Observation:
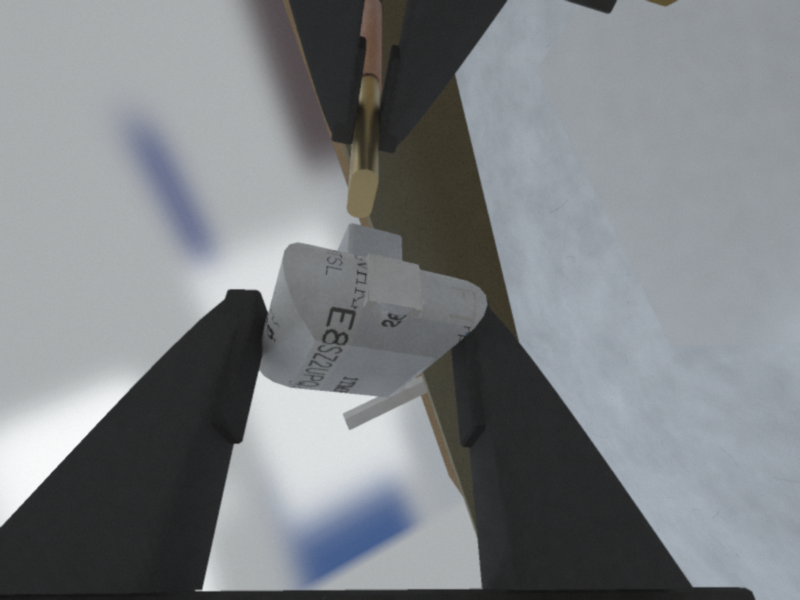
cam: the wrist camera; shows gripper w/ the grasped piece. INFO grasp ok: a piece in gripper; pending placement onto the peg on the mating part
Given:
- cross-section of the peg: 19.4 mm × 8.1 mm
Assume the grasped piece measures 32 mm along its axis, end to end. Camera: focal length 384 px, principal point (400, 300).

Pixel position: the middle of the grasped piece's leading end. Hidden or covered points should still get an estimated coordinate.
(360, 258)
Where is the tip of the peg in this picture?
(361, 195)
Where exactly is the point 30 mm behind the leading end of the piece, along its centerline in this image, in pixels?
(357, 365)
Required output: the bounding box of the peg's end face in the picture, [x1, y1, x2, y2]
[346, 169, 378, 218]
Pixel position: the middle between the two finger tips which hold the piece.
(360, 308)
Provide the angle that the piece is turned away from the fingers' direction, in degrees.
5°
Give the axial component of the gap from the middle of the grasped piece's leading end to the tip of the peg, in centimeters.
2.9 cm
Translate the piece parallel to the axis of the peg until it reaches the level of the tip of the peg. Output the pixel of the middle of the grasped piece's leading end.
(363, 187)
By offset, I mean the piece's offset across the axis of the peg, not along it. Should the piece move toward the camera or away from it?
away
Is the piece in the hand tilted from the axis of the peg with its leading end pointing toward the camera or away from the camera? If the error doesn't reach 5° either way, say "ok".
ok
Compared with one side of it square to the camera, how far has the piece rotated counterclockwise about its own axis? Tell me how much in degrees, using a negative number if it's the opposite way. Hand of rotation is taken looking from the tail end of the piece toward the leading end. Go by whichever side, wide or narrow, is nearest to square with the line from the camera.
-17
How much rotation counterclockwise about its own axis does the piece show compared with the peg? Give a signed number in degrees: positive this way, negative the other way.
-9
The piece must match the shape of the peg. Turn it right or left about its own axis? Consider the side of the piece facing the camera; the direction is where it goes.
Left
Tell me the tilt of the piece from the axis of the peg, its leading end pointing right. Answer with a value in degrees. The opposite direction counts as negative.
-1
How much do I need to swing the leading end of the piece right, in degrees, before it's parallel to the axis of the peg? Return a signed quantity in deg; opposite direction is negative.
1
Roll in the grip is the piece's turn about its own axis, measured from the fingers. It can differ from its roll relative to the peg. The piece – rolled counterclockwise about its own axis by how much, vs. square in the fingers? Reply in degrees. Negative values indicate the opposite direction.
-19
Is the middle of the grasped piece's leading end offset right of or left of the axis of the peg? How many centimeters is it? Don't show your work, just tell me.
0.0 cm
